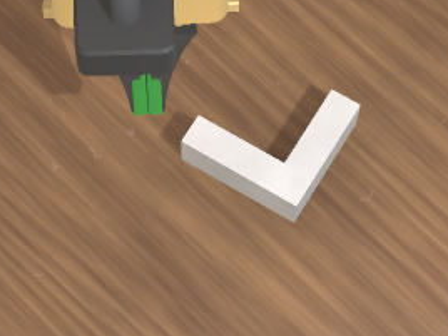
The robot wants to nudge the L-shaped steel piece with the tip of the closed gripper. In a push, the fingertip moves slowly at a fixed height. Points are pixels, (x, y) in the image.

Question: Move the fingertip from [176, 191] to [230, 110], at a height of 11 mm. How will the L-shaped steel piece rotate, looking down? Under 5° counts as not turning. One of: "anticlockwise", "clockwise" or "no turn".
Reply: clockwise
